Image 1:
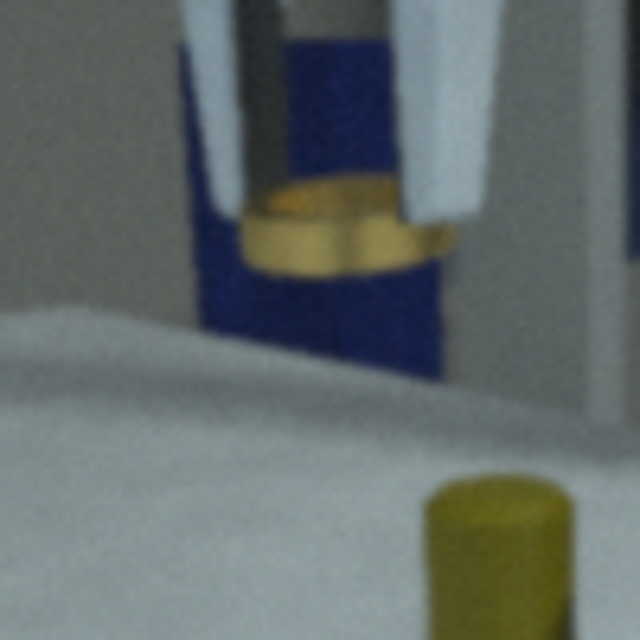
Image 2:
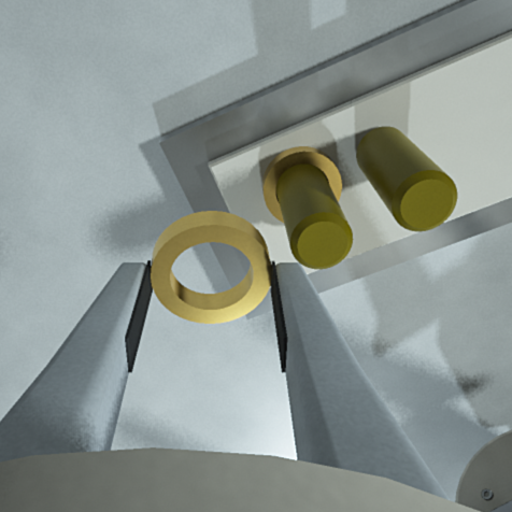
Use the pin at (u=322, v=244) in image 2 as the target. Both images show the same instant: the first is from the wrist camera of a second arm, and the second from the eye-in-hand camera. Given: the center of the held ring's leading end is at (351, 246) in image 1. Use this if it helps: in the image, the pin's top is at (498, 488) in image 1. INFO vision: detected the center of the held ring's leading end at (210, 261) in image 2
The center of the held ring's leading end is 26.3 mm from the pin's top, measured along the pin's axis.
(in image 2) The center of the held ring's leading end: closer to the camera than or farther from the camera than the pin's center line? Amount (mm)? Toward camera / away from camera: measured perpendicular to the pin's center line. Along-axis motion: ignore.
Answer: closer, 14 mm
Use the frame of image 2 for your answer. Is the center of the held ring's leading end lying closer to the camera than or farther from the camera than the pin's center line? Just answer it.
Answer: closer
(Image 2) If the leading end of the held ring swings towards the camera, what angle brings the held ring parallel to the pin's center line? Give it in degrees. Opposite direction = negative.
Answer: -7.4
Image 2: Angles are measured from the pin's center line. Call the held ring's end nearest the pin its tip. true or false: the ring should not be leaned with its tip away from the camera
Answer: false
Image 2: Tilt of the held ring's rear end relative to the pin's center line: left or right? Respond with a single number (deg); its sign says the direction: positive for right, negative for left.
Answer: 1.6
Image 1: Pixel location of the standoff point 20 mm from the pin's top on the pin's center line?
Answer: (494, 323)
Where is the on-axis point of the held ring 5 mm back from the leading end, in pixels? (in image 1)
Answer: (348, 209)
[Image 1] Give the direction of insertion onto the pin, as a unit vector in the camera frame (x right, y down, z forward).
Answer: [0.02, 0.96, 0.27]
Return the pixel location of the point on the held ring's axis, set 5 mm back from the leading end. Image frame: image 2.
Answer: (211, 273)
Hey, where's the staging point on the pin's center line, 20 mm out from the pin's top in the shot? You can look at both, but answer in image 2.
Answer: (334, 277)
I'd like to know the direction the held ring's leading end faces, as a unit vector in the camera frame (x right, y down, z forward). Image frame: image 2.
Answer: [-0.07, -0.61, 0.79]
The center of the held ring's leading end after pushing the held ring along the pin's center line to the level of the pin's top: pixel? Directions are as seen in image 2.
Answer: (212, 219)
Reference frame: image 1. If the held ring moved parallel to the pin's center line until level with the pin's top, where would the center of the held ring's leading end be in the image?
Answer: (361, 442)
